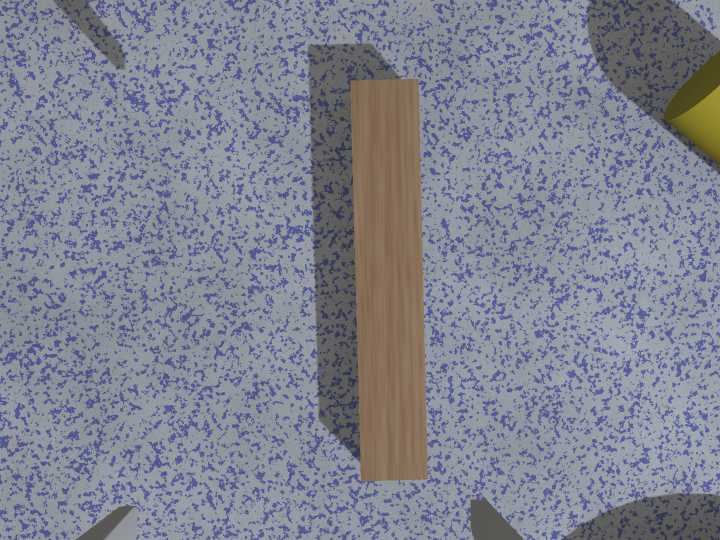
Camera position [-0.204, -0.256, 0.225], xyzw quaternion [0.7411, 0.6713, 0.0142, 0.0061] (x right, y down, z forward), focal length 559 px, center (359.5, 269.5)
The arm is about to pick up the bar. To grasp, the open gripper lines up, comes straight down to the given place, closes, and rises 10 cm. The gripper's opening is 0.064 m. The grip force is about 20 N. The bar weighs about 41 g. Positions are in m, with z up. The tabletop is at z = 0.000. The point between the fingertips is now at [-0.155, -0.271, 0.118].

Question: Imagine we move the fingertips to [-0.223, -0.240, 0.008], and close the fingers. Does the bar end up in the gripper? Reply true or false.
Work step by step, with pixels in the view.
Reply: Open fingertips: [307, 201] and [472, 199]
Their height above the table: 0.008 m
Way in: clear.
The fingers overlap it by 0.011 m from their tips.
Width at the pads: 0.024 m
Once gripped, the pads press on it head-on.
Weight: about 41 g
Center of mass: [387, 280], 0.031 m horizontally from the middle of where it's gripped
The pads can hold that.
Answer: true
